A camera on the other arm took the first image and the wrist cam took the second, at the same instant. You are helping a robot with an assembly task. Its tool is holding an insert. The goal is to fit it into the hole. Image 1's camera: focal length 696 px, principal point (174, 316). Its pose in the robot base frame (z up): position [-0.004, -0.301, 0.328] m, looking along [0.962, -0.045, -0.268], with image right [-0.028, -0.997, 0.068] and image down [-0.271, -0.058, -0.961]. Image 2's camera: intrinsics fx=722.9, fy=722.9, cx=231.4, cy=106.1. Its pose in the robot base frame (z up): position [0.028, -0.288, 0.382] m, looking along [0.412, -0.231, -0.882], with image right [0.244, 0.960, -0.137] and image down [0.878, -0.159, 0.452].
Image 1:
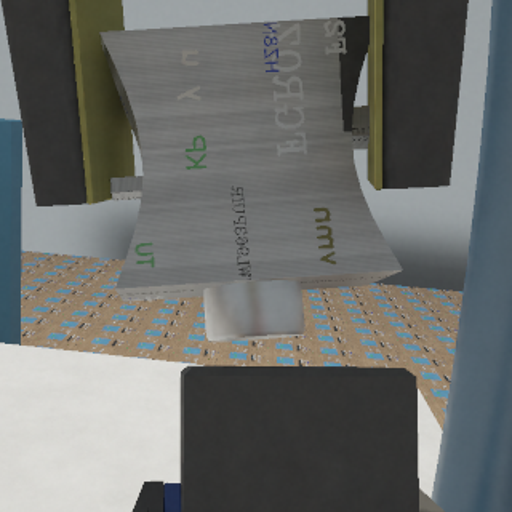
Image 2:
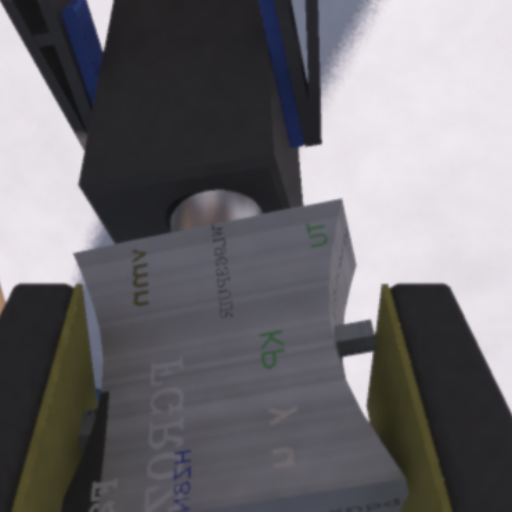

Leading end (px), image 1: (255, 338)
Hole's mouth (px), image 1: (269, 366)
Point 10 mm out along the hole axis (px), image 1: (268, 293)
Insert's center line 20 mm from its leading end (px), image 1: (244, 186)
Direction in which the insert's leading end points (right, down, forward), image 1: [0.07, 0.99, -0.08]
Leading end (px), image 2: (216, 218)
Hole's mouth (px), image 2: (209, 219)
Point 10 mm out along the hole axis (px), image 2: (207, 279)
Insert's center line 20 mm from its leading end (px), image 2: (226, 356)
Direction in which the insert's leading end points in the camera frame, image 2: [-0.07, -0.70, 0.71]
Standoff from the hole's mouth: 3.7 mm
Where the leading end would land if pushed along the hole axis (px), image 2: (217, 196)
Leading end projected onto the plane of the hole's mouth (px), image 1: (255, 367)

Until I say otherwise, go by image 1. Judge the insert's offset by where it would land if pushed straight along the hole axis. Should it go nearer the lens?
No

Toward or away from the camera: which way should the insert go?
Away from the camera

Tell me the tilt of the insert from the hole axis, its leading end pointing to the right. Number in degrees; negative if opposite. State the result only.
4

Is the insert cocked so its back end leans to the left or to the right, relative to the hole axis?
Left

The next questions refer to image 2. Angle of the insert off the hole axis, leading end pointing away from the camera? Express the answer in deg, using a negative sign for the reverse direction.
0

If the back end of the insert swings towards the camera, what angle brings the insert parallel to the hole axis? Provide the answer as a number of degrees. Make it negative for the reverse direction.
0
